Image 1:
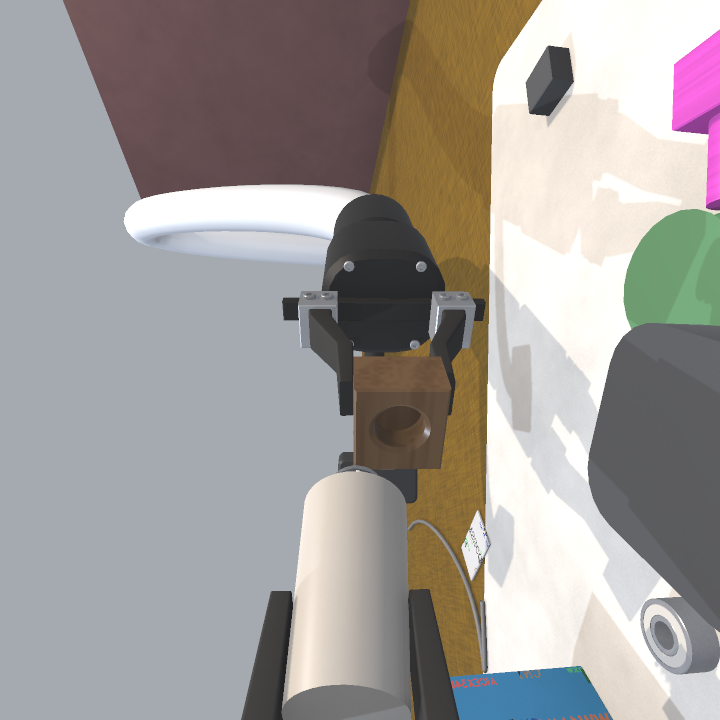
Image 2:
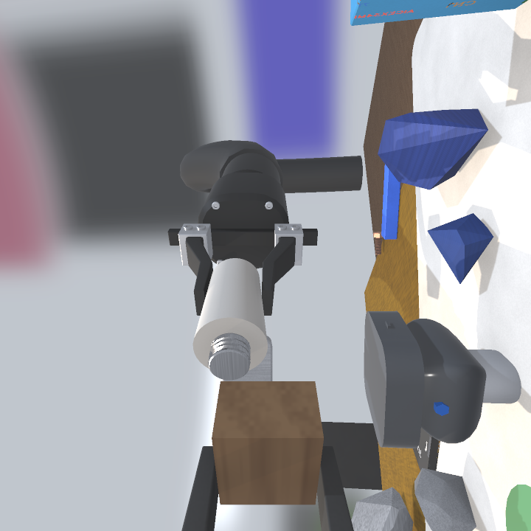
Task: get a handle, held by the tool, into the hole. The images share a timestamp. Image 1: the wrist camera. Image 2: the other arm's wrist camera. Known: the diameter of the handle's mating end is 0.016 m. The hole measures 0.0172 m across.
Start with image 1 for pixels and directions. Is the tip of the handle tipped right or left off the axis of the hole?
right

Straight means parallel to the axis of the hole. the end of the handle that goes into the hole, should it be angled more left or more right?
left

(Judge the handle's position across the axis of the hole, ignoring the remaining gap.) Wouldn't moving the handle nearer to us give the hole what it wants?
Yes

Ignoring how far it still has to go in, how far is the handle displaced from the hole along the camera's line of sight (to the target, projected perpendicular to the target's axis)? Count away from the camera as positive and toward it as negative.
+7.6 mm
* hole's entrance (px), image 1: [399, 430]
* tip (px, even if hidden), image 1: [356, 483]
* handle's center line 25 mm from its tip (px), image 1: [353, 552]
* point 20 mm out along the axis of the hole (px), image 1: [405, 473]
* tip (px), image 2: [229, 366]
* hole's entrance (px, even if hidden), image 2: [267, 416]
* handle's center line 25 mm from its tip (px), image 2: [232, 323]
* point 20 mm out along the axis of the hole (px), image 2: [267, 372]
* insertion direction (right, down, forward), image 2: [0.00, 0.49, -0.87]
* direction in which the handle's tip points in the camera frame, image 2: [0.04, 0.49, -0.87]
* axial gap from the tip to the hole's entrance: 14.7 mm
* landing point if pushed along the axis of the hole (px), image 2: [224, 398]
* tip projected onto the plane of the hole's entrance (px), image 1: [356, 451]
